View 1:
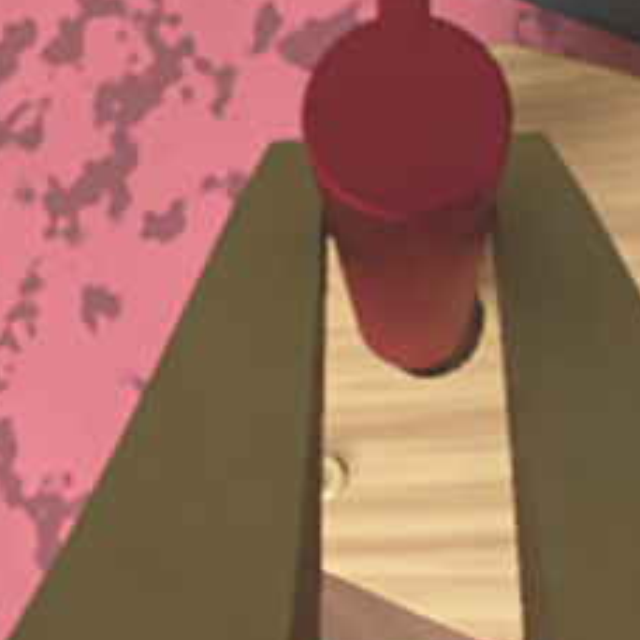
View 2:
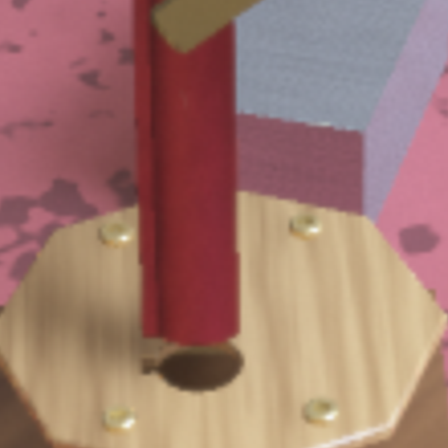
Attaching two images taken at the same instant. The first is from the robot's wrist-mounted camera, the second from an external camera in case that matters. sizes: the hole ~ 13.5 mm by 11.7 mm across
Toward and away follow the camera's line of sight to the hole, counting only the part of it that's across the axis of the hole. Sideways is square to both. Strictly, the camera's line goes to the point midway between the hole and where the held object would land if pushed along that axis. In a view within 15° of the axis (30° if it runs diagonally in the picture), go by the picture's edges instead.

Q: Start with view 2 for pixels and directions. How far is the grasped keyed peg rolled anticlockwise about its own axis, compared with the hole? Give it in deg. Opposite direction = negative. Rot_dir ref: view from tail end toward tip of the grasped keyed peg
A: 1
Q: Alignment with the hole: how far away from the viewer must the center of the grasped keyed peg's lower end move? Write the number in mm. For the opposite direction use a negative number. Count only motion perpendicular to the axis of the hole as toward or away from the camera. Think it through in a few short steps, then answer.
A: View 2: tip at [198, 333], hole at [198, 362]
View 1: tip at [412, 313], hole at [430, 320]
Let g be the gap along the axis, d the offset away from view 2's camera, and s the offset to the right in view 2
s ≈ 0.0 mm
In view 2 it looks 4.0 mm out along the axis: 0.76 g + 0.65 d = 4.0
In view 1 it looks 2.0 mm out along the axis: 0.39 g - 0.84 d - 0.38 s = 2.0
Solving: g = 5.2 mm, d = 0.0 mm
=> 0.0
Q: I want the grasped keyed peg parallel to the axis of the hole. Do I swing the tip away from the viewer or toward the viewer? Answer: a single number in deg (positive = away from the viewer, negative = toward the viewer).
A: 21
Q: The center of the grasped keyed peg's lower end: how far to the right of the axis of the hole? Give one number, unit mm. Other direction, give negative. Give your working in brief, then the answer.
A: Tip at [198, 333], hole at [198, 362]
Gap along the axis ≈ 5.2 mm
Pushed straight in, it lands at [198, 362]
Its miss has a component of 0.0 px to the left
Scale that way ≈ 7.45 px/mm
Offset = 0.0 / 7.45 = 0.0 mm
=> 0.0
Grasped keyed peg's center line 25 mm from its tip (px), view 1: [410, 264]
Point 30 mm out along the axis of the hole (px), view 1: [301, 268]
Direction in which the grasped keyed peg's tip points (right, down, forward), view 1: [0.02, 0.11, 0.99]
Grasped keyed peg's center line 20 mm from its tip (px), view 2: [194, 188]
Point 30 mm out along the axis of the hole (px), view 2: [193, 184]
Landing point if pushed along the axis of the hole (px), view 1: [430, 320]
